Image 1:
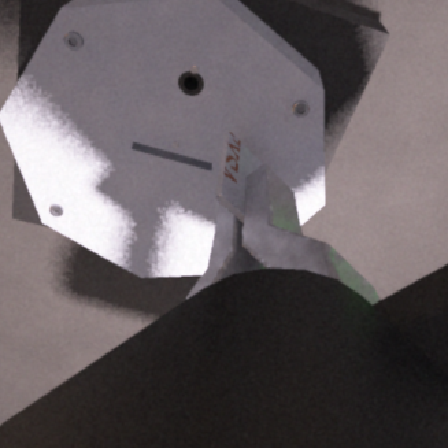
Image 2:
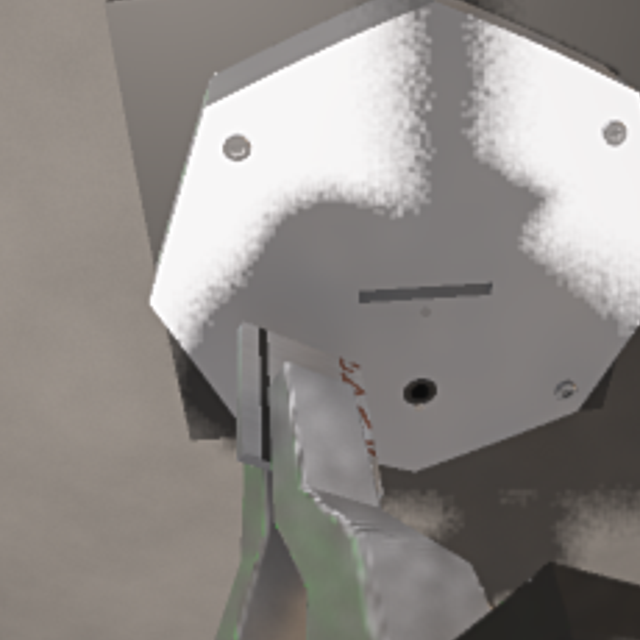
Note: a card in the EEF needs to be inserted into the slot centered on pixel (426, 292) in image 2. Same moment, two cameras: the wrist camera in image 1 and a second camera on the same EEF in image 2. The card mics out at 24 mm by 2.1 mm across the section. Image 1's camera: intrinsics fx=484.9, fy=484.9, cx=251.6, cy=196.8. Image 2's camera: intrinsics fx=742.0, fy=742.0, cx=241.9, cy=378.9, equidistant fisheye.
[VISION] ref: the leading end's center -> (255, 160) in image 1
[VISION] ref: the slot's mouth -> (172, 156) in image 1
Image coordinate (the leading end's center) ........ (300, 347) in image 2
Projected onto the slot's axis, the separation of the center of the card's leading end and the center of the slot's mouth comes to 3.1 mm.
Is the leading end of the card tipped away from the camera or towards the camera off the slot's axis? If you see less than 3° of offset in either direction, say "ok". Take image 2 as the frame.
ok
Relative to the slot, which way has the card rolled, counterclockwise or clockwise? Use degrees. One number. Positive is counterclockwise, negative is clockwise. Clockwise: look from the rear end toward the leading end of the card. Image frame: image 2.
-31
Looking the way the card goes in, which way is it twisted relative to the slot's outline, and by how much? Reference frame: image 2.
Clockwise, 31°
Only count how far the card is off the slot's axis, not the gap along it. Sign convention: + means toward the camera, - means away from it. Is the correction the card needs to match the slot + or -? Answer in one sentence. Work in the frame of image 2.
The correction is +.
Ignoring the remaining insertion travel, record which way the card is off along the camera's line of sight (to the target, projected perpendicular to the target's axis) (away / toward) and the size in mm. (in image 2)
Away, 4.1 mm
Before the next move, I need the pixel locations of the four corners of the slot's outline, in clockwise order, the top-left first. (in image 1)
(132, 141), (213, 163), (211, 170), (131, 149)
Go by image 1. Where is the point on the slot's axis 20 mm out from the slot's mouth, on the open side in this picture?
(161, 193)
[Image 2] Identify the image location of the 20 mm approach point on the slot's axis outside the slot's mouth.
(449, 363)
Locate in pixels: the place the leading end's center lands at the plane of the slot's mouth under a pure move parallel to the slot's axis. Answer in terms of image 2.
(299, 336)
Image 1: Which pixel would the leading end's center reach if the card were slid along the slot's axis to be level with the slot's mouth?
(255, 155)
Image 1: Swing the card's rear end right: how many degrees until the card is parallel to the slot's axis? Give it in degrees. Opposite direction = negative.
0
